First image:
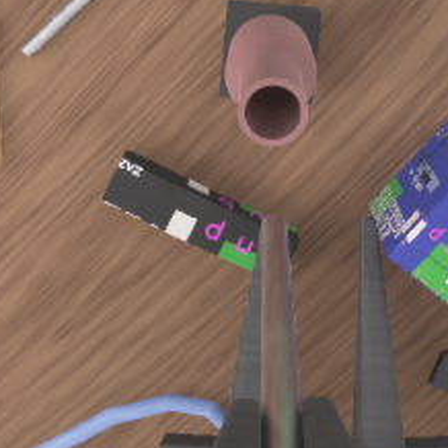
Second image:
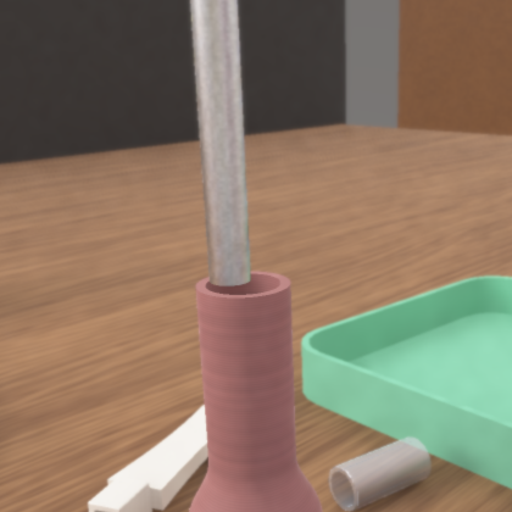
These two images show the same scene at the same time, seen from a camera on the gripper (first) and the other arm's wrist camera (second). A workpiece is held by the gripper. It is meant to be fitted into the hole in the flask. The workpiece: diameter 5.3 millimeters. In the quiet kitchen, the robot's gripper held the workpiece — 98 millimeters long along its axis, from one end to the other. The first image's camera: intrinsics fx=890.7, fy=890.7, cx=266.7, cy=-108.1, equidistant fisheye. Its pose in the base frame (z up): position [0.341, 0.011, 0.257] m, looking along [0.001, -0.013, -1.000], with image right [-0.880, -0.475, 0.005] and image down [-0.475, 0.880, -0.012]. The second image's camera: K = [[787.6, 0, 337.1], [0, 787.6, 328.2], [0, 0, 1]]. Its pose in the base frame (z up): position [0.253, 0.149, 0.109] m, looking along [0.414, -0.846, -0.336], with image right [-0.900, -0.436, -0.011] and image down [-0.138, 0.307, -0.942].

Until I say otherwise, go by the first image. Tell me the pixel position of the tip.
(274, 225)
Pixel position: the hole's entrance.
(272, 112)
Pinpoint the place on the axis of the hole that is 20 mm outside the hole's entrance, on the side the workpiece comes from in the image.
(274, 137)
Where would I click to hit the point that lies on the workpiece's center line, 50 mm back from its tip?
(278, 336)
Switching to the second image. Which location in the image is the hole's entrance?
(243, 283)
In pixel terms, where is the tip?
(230, 280)
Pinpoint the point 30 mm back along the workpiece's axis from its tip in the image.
(215, 27)
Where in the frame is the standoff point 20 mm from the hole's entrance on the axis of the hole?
(236, 154)
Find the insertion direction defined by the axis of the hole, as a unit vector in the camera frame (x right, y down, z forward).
[0.01, 0.94, 0.34]
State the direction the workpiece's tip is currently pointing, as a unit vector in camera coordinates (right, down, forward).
[0.01, 0.94, 0.34]
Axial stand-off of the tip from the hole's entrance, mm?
7.1 mm
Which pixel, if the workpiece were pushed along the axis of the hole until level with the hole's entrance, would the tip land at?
(233, 332)
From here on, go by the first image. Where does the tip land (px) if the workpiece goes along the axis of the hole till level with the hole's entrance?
(274, 213)
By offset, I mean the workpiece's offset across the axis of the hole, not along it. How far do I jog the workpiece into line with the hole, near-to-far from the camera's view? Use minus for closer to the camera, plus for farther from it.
-22.6 mm
